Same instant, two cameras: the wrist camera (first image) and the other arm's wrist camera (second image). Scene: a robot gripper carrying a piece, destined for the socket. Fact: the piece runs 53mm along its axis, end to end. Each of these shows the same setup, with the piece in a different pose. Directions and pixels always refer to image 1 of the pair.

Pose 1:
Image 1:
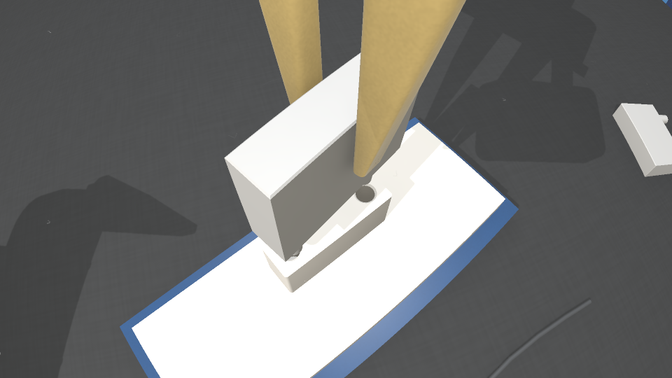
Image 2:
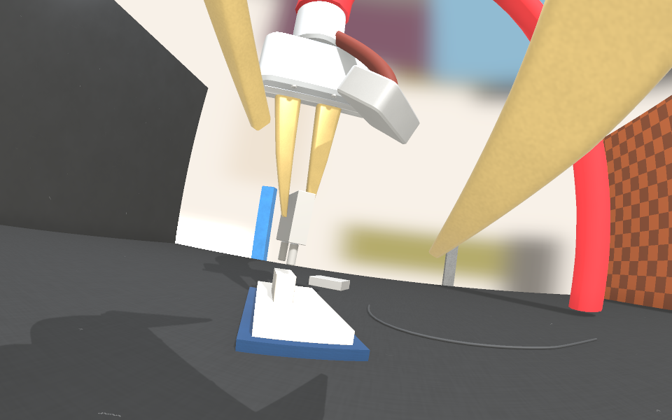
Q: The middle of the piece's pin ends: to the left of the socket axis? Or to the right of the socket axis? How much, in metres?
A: 0.000 m
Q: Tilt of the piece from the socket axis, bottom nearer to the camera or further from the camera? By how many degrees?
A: 2 deg further
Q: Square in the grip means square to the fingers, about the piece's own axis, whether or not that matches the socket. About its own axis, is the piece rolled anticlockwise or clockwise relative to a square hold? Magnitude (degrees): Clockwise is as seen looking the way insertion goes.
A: 0 deg
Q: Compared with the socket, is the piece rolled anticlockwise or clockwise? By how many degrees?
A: 8 deg anticlockwise
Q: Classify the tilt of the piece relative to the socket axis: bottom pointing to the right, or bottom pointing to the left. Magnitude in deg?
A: 2 deg left
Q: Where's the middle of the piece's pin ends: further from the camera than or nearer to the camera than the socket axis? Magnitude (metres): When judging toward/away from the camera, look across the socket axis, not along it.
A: 0.000 m

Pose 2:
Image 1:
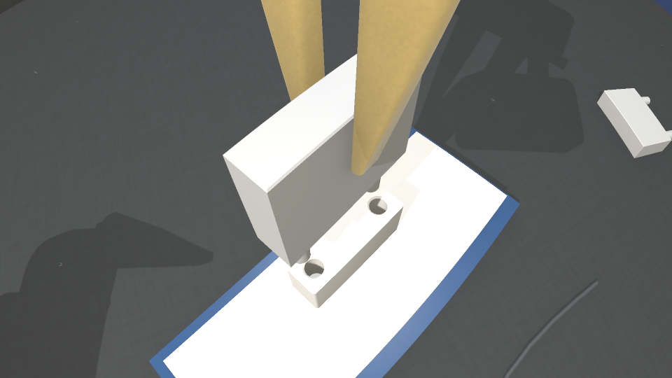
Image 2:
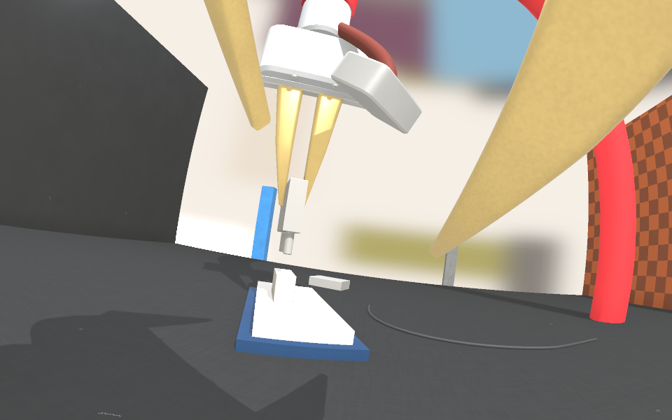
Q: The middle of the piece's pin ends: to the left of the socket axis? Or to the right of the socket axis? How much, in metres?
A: 0.004 m left
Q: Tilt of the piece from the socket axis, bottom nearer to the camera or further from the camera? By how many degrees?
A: 0 deg
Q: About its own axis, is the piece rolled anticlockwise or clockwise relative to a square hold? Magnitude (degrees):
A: 0 deg
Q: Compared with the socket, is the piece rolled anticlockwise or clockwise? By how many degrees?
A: 2 deg anticlockwise
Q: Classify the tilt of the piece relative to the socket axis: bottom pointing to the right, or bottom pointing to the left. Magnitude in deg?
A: 0 deg
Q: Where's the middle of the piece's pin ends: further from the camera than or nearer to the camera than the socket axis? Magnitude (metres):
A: 0.001 m nearer

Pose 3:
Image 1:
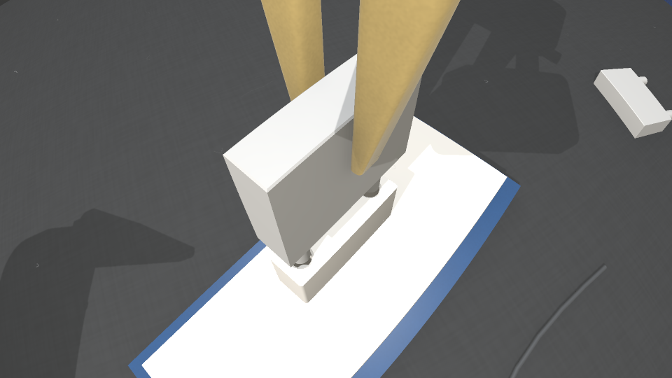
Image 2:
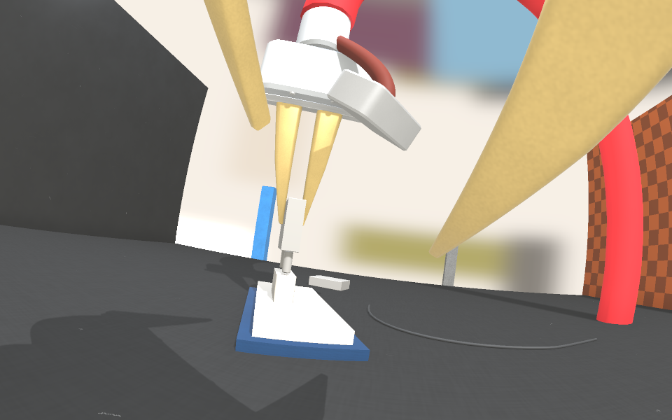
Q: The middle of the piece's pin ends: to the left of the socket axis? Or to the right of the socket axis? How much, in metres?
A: 0.000 m
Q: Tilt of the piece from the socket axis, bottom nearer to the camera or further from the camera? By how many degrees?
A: 0 deg
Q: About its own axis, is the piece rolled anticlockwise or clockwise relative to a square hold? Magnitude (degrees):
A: 0 deg
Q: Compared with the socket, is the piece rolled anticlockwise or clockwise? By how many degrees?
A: 0 deg
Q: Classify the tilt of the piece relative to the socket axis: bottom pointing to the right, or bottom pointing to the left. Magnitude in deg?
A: 0 deg
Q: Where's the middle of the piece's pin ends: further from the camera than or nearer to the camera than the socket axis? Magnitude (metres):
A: 0.000 m

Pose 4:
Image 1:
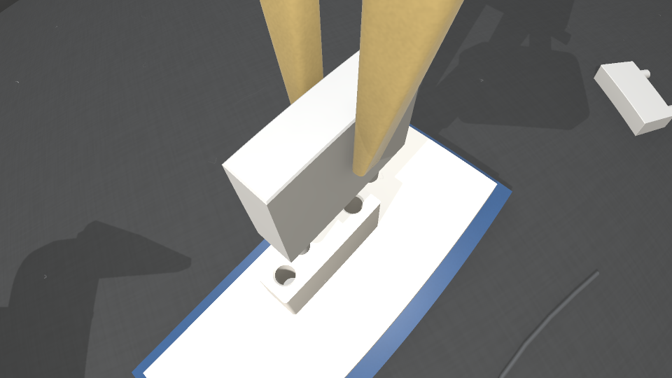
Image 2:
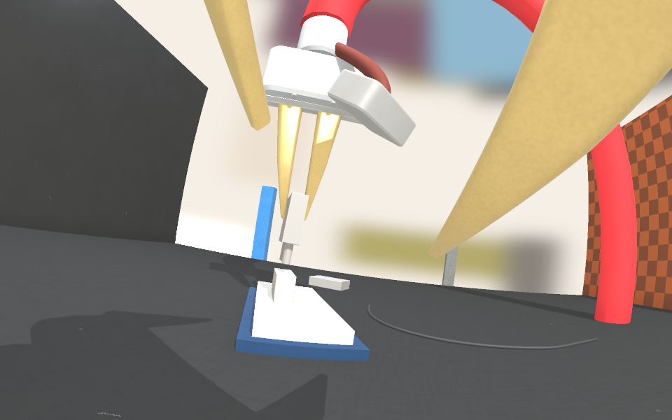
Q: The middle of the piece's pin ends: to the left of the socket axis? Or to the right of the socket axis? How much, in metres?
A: 0.007 m right
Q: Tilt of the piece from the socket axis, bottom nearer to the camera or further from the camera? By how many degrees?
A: 3 deg further
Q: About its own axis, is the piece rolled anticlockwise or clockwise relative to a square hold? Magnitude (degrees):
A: 0 deg
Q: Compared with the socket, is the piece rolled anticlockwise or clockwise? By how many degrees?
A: 0 deg
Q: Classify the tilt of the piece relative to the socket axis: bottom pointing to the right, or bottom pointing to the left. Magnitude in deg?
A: 2 deg left
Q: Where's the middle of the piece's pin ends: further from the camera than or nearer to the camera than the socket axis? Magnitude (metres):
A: 0.006 m further

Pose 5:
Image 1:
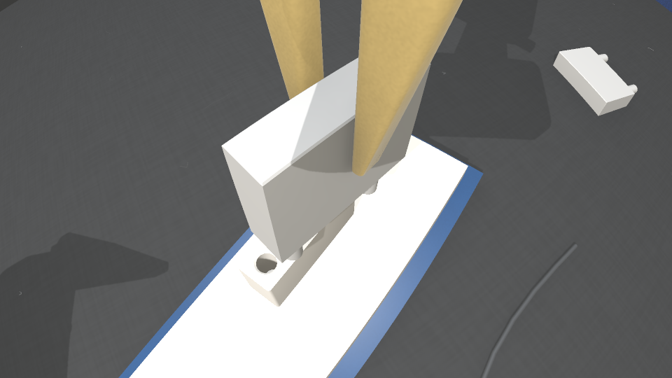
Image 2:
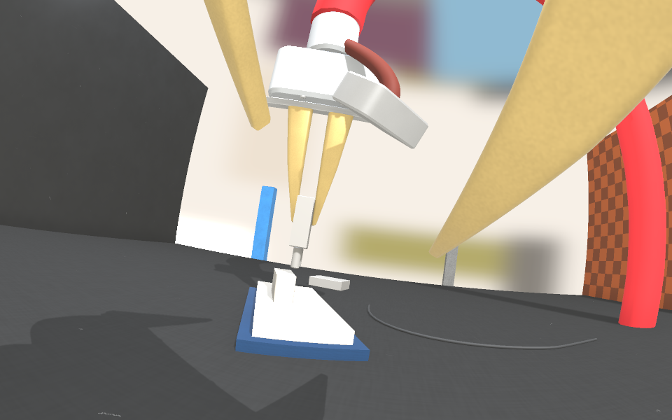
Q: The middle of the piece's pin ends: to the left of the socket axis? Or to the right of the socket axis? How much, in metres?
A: 0.011 m right
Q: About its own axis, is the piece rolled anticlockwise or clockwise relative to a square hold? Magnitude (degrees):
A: 3 deg clockwise
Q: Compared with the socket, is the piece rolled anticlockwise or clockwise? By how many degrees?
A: 9 deg clockwise
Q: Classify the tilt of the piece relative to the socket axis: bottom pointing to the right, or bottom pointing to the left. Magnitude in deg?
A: 2 deg left
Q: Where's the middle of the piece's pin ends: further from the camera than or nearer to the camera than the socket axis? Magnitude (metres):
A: 0.002 m nearer

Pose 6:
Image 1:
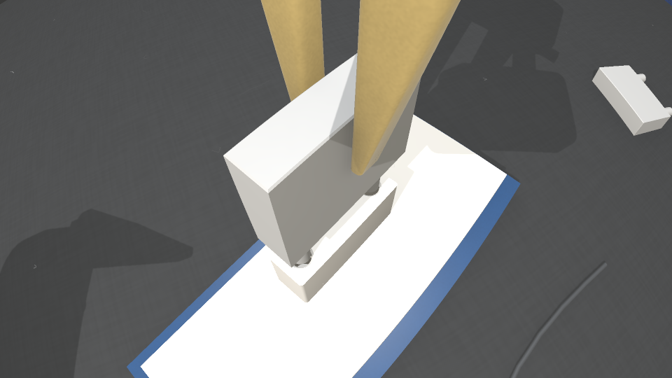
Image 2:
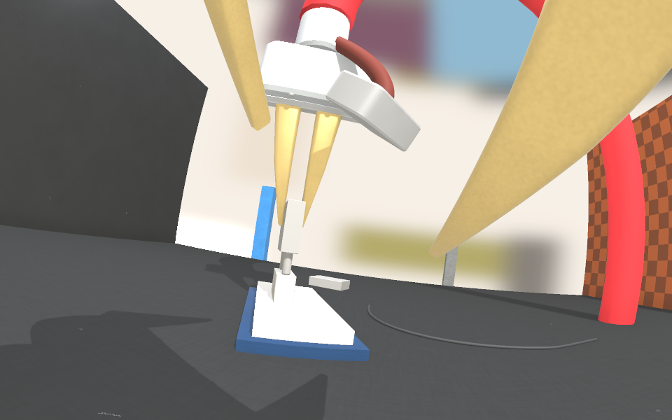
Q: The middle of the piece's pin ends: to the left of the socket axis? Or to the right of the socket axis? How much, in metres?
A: 0.000 m
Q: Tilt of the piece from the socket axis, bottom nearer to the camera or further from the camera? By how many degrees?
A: 0 deg
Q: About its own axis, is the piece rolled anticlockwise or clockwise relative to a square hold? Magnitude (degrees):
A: 0 deg
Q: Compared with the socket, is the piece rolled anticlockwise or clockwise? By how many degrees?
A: 0 deg
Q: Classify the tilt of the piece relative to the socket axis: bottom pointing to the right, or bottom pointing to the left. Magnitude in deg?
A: 0 deg
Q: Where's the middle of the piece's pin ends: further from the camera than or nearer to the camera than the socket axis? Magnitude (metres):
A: 0.000 m
